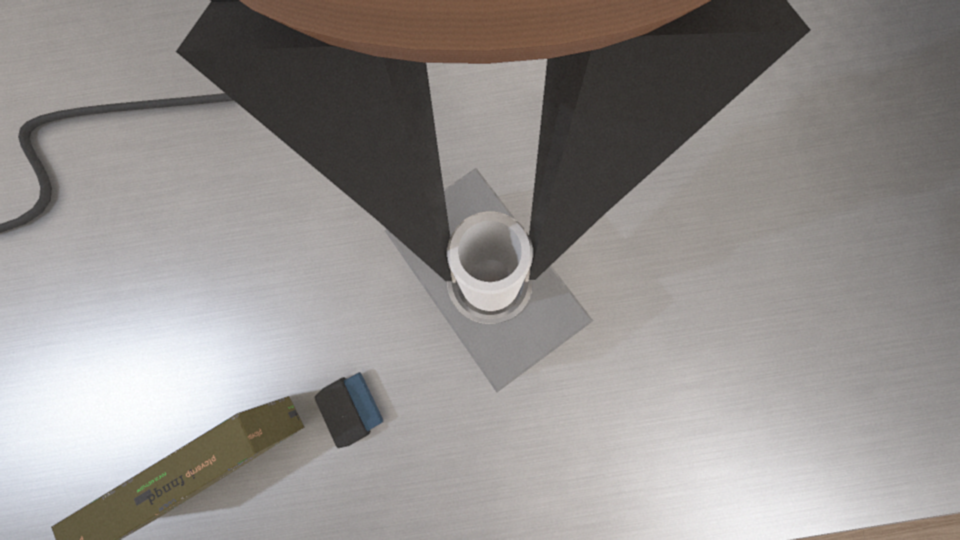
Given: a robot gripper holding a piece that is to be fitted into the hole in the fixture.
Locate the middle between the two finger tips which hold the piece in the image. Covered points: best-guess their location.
(490, 269)

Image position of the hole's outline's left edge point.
(455, 280)

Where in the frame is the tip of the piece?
(490, 281)

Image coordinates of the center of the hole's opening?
(489, 280)

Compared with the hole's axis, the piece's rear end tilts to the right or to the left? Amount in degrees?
0°

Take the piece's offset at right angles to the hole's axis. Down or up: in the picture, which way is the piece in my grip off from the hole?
down

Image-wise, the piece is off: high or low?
Low

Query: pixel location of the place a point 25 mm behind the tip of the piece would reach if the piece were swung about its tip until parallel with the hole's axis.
(489, 274)

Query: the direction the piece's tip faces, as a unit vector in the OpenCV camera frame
[0.03, 0.22, 0.98]

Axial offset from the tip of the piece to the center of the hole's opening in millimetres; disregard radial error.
Unclear from nearly end-on: roughly 0 to 12 mm. A look from the side would settle it.

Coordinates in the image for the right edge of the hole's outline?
(524, 280)

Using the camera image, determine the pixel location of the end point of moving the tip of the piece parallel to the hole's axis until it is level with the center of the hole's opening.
(490, 281)

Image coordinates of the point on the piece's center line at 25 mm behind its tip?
(490, 270)

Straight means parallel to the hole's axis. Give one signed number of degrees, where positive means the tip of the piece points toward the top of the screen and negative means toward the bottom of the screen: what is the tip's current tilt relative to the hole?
-3

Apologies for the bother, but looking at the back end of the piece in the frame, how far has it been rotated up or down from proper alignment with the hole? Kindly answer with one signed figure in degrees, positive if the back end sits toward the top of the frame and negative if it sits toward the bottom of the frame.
+3°

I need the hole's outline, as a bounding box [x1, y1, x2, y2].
[455, 246, 524, 314]
